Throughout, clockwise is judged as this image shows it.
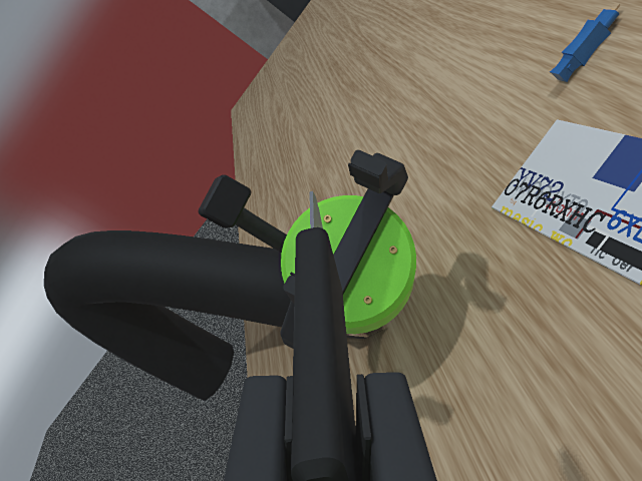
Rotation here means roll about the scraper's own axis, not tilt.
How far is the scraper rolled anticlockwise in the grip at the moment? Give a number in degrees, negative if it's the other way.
+12

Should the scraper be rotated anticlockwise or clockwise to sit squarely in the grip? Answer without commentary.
Clockwise

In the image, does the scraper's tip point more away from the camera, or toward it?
Away
